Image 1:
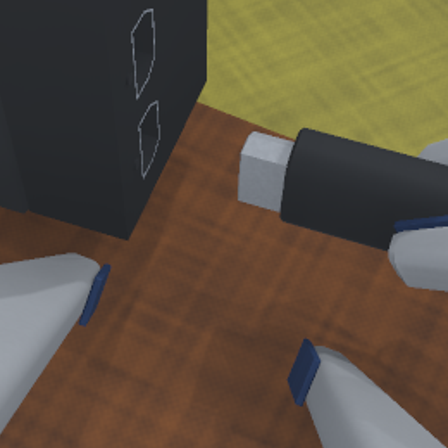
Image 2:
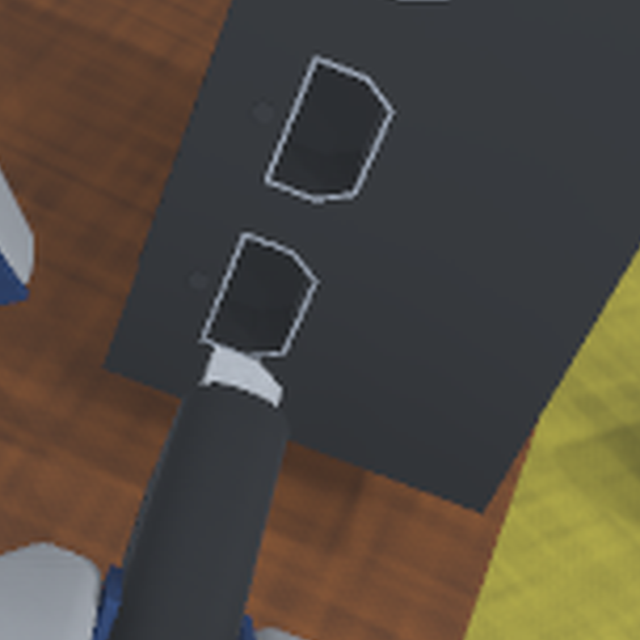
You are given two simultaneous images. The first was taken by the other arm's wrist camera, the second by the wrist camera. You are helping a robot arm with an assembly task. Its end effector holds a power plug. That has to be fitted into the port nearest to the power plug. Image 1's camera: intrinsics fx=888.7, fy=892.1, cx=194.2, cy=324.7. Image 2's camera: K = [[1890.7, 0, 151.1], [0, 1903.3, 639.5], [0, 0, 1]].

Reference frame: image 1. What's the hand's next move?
It's lined up and straight, so push it straight in.
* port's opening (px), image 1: (149, 136)
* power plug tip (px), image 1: (244, 162)
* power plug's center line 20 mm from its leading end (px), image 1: (355, 193)
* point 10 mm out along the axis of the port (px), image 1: (202, 150)
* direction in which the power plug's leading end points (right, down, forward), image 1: [-0.94, -0.29, 0.17]
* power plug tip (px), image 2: (231, 408)
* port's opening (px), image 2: (261, 302)
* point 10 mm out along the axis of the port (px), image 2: (245, 359)
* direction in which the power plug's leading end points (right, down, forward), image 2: [0.20, -0.68, 0.71]
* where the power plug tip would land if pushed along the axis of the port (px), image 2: (261, 303)
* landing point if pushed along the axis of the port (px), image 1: (149, 136)
